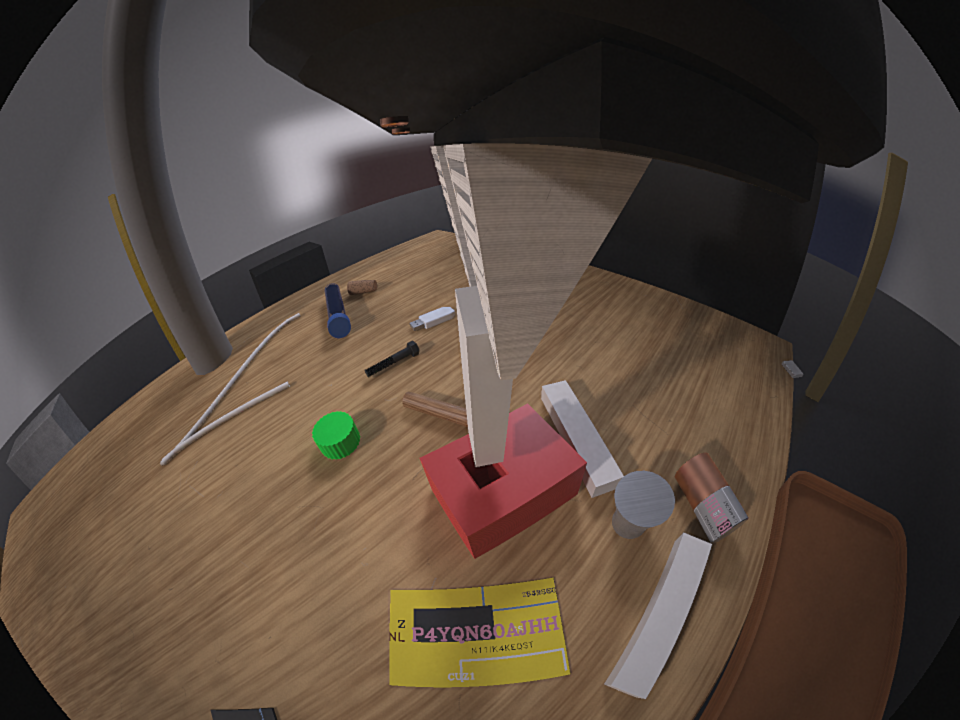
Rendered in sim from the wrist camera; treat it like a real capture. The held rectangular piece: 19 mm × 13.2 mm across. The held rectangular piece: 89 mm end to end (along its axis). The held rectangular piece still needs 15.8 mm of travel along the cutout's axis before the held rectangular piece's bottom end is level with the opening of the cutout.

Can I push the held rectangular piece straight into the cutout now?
No. Swing the held rectangular piece's top 2 deg left and 13 deg away from the camera, pivoting on its tip. Roll it 20 deg counterclockwise, as seen from its top. Move the held rectangular piece 3 mm left. Then slide it straight in.
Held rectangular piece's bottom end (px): (485, 446)
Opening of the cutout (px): (482, 465)
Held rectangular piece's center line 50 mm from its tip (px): (485, 388)
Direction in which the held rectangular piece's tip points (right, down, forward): [0.02, 0.62, 0.79]
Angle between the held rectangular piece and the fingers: 15 deg
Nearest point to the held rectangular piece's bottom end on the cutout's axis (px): (479, 448)
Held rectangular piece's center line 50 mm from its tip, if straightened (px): (476, 366)
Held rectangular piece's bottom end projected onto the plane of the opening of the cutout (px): (487, 464)
